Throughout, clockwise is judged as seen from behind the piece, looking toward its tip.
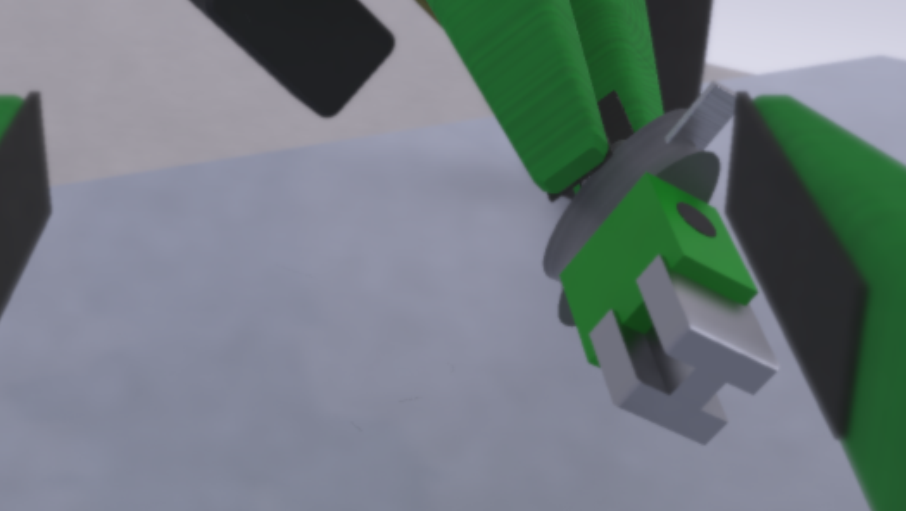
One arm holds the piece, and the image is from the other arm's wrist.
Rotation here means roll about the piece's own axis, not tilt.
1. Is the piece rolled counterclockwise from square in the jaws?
no
